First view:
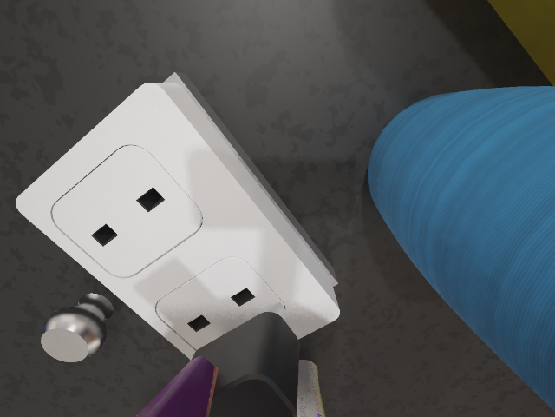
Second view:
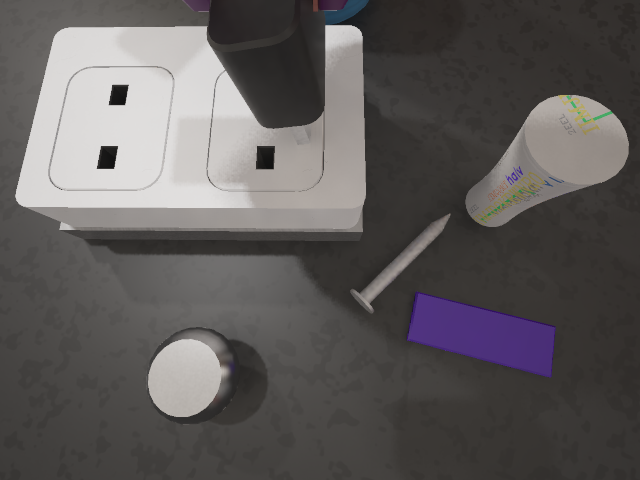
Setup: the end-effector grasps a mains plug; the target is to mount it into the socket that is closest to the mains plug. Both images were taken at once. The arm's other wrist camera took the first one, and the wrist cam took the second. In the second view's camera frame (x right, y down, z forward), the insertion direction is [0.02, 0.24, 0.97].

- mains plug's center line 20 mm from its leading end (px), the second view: [287, 54]
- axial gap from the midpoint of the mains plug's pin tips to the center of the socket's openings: 0 mm
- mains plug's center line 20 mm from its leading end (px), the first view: [242, 360]
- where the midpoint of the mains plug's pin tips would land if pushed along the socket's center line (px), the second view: [305, 105]
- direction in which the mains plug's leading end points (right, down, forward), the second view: [0.20, 0.24, 0.95]

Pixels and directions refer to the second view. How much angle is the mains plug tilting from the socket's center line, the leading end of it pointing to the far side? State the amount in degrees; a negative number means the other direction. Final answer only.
-2

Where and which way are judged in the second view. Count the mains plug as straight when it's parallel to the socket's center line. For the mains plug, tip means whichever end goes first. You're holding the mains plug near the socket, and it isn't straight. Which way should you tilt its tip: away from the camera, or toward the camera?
away
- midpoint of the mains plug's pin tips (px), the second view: [305, 104]
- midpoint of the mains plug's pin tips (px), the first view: [253, 322]
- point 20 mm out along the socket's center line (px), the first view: [209, 354]

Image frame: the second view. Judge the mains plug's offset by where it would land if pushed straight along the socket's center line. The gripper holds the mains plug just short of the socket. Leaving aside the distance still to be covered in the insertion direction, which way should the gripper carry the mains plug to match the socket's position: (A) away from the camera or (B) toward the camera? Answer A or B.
B

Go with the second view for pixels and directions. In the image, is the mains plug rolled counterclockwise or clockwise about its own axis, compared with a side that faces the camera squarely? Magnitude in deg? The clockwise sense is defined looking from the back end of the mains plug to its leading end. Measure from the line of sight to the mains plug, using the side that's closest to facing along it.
19° clockwise

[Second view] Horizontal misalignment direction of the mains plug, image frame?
right
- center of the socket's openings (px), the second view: [267, 125]
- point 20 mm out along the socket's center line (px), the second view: [254, 78]
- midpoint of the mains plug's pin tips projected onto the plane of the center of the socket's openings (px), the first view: [253, 321]

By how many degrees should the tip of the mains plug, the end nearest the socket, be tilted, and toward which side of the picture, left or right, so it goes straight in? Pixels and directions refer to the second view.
10° to the left

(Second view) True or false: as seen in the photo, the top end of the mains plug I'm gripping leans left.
True
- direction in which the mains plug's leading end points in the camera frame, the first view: [0.11, -0.26, 0.96]
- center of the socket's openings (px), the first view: [220, 310]
